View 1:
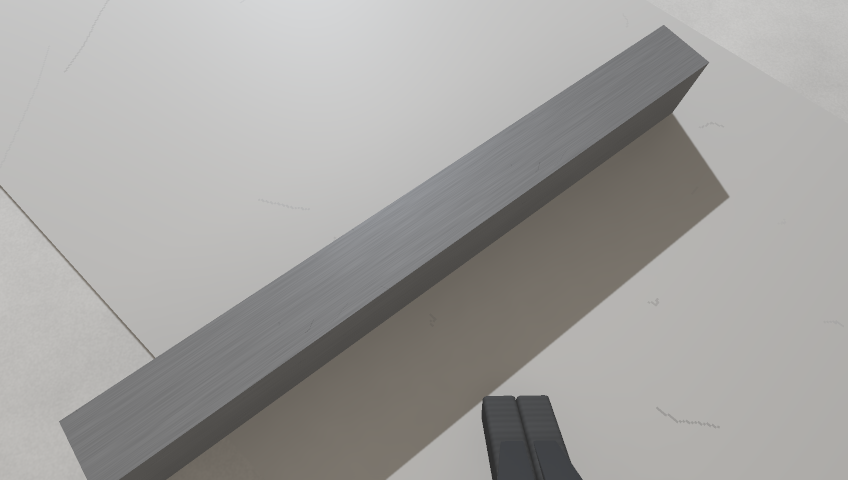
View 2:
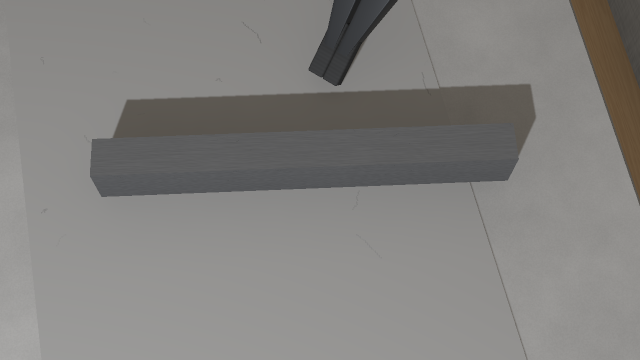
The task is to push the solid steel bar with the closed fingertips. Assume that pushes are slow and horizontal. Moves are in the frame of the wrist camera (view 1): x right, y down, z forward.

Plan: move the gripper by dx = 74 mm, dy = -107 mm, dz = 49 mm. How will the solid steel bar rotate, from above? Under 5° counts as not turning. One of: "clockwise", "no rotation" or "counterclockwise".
no rotation

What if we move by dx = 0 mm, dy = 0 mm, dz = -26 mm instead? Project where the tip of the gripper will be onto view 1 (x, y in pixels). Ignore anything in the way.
[535, 444]

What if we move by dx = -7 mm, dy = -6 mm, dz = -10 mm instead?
[492, 394]

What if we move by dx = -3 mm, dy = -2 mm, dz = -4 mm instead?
[507, 402]
